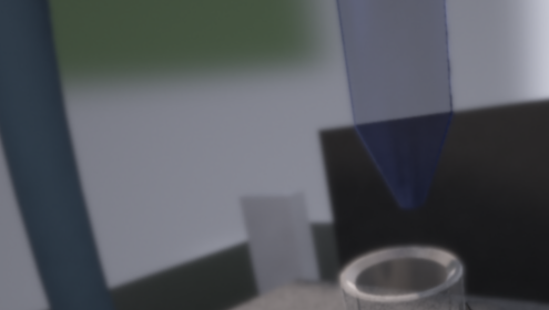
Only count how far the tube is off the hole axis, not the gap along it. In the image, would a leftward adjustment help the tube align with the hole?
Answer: Yes

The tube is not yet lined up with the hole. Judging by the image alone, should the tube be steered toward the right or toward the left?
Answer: Toward the left

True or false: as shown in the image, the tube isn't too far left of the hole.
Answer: True

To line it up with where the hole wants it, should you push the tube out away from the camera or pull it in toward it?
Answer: Pull in
